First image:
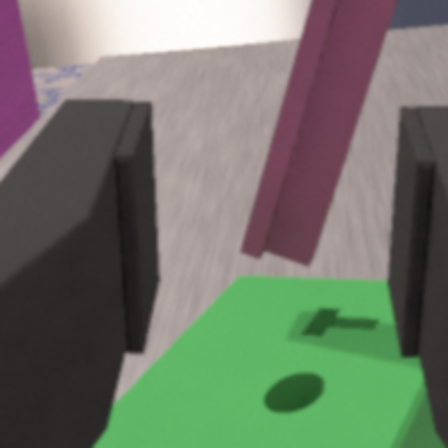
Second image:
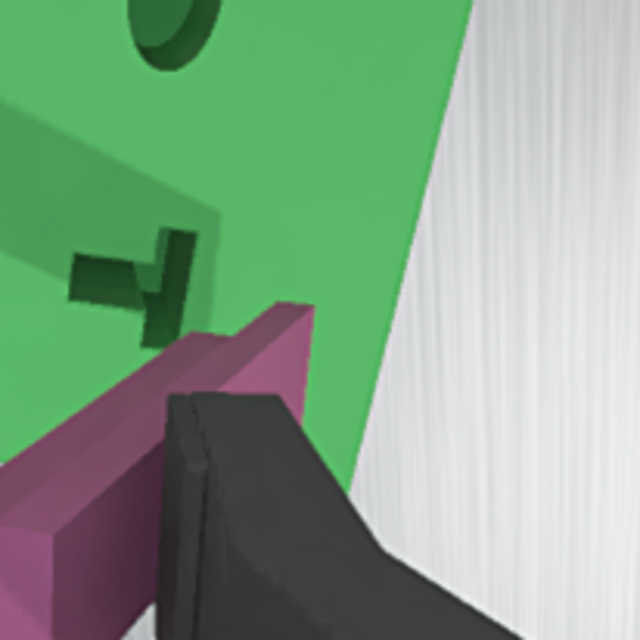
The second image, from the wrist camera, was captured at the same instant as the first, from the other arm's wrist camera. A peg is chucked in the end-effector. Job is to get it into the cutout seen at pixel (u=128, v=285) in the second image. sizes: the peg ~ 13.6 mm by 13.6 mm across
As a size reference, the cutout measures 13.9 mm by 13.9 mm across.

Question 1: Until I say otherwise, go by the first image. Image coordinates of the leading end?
(279, 251)
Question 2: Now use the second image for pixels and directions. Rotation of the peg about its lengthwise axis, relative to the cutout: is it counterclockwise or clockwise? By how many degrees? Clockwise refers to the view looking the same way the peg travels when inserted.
counterclockwise, 7 degrees
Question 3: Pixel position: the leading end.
(248, 361)
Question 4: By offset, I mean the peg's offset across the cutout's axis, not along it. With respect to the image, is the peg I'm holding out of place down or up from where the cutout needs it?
down
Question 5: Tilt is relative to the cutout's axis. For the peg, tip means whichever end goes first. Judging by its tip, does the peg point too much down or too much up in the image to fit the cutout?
down
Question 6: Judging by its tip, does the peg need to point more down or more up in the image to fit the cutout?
up
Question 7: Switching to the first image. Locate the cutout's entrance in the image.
(343, 321)
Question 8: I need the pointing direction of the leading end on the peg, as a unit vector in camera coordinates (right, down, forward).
[-0.28, 0.81, 0.51]
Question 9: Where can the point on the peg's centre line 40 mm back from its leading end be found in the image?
(337, 60)
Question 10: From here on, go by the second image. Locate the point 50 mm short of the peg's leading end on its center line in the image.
(94, 494)
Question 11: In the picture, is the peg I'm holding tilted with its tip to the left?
No
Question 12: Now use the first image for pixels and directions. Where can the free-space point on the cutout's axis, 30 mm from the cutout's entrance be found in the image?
(331, 176)
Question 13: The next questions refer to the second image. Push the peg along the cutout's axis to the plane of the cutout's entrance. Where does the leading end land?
(234, 329)
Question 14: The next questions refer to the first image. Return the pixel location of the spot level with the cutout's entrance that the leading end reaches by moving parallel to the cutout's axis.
(286, 312)
